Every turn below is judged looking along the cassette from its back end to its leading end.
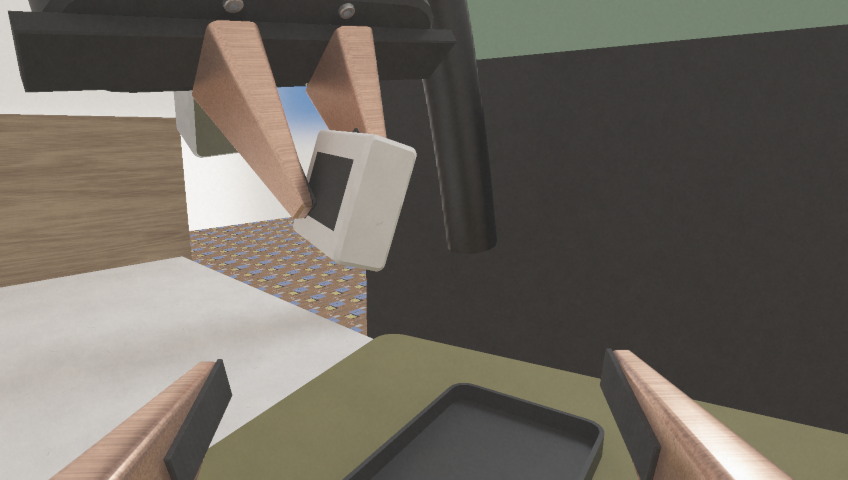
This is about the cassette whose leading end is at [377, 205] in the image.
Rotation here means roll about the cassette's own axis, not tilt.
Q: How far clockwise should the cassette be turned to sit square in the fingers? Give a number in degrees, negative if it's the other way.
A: 22.5
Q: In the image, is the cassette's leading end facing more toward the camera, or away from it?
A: Toward
